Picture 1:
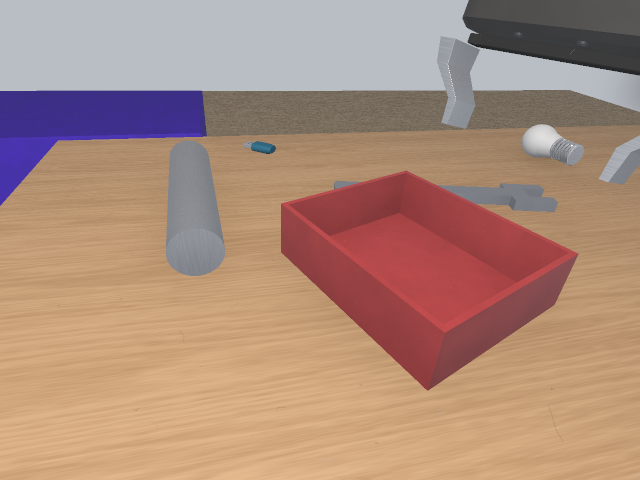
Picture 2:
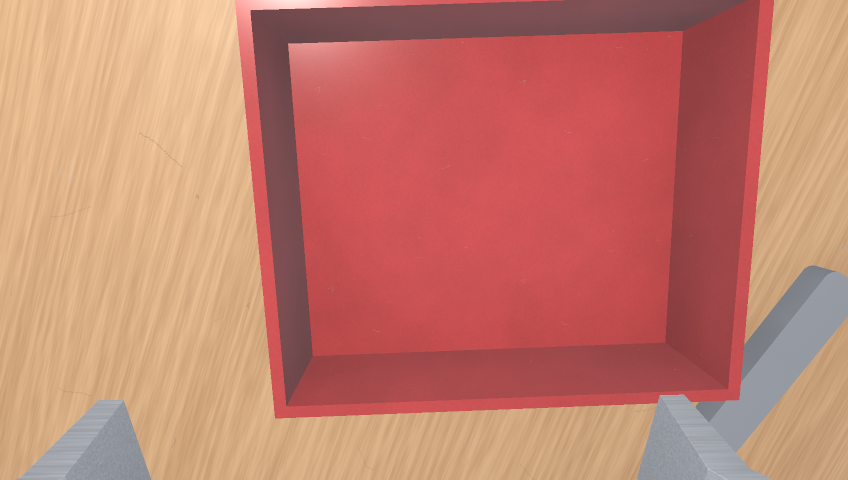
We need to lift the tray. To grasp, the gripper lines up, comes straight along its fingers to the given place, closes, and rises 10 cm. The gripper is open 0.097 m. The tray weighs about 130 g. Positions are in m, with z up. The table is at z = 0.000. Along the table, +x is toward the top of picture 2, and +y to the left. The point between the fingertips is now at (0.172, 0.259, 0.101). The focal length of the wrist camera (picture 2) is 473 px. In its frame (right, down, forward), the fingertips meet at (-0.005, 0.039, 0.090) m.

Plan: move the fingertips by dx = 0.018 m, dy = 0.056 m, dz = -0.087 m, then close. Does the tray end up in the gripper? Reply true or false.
true

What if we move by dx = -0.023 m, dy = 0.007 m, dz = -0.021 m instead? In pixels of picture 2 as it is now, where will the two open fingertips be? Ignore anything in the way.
(169, 478) and (568, 473)

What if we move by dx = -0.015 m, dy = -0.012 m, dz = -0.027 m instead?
(256, 435) and (638, 431)

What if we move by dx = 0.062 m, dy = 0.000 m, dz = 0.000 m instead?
(100, 108) and (677, 107)

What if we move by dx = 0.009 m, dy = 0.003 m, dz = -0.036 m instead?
(203, 331) and (573, 328)
